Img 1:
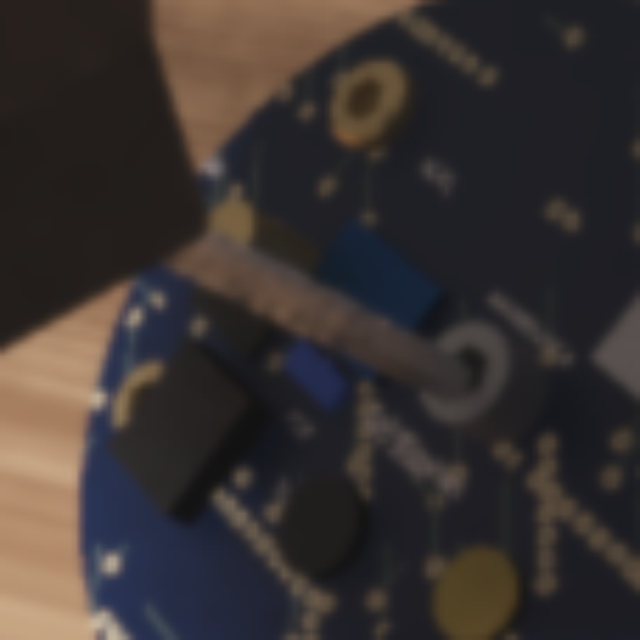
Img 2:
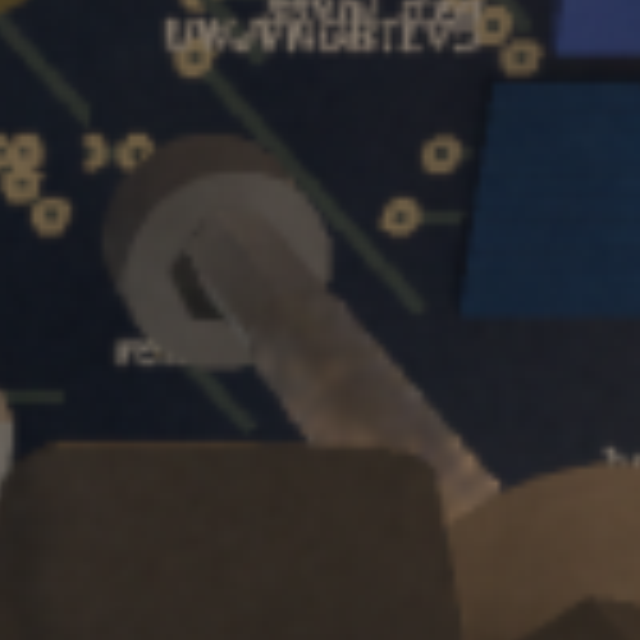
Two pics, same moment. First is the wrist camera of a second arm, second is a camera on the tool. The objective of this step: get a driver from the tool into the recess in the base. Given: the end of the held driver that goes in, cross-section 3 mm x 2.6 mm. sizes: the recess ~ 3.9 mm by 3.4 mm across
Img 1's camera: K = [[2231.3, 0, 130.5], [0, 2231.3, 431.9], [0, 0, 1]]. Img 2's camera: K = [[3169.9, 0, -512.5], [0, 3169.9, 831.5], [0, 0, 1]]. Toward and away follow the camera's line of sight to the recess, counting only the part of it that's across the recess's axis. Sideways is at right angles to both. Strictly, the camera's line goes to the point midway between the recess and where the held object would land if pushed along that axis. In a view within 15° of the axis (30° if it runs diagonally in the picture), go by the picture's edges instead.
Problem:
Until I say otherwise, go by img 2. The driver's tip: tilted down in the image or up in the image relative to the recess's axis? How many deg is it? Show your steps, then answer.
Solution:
Tip at (230, 248)
30 mm back along its center line: (490, 578)
If it were straight, that would be at (473, 617)
The difference has a component of 39.7 px up in the image
At about 38.95 px/mm, that's 39.7 / 38.95 = 1.0 mm
Its back end leans asin(1.0 / 30) = 2° that way, so its tip points down in the image
Answer: down, 2°
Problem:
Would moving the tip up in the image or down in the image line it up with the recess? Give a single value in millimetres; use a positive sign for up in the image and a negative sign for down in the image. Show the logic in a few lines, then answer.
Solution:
Tip at (230, 248), recess at (227, 271)
Gap along the axis ≈ 0.2 mm
Pushed straight in, it lands at (229, 247)
Its miss has a component of 24.7 px up in the image
Scale that way ≈ 30.02 px/mm
Offset = 24.7 / 30.02 = 0.8 mm
Answer: -0.8
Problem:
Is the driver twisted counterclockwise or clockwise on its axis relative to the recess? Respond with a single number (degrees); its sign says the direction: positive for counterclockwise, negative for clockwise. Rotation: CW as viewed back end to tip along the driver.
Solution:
0
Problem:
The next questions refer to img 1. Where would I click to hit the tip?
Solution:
(454, 381)
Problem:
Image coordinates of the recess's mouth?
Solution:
(463, 372)
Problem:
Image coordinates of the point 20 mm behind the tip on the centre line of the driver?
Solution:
(244, 274)
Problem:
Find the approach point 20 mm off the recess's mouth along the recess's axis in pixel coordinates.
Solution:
(262, 256)
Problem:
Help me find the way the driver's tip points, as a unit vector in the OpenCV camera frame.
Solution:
[0.70, 0.29, 0.66]
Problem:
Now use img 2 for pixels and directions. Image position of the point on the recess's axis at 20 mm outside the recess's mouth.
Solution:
(370, 495)
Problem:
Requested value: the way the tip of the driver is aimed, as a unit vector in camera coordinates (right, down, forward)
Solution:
[0.01, -0.43, 0.90]
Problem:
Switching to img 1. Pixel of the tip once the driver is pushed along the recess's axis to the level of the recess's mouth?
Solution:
(455, 382)
